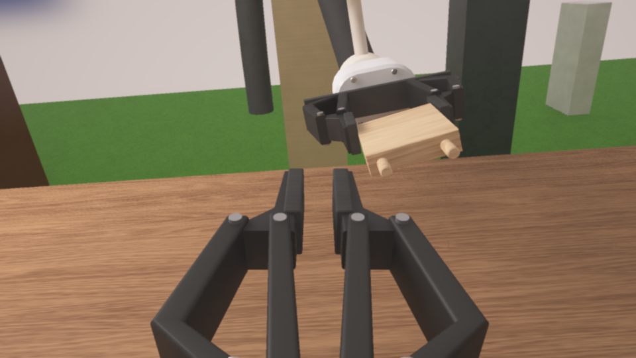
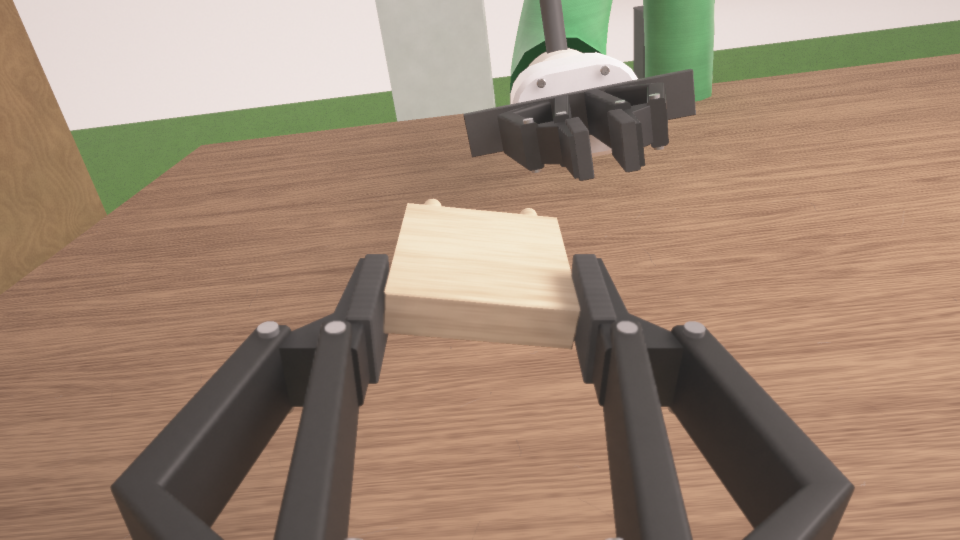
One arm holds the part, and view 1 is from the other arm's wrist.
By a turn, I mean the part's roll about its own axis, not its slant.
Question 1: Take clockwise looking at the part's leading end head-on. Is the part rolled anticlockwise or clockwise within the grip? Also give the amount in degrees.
Anticlockwise, 6°

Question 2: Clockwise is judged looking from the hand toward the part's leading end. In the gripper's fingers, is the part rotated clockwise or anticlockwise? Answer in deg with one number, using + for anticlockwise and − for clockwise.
-6

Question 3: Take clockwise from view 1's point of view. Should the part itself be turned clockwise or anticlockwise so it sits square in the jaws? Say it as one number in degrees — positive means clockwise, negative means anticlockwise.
+6
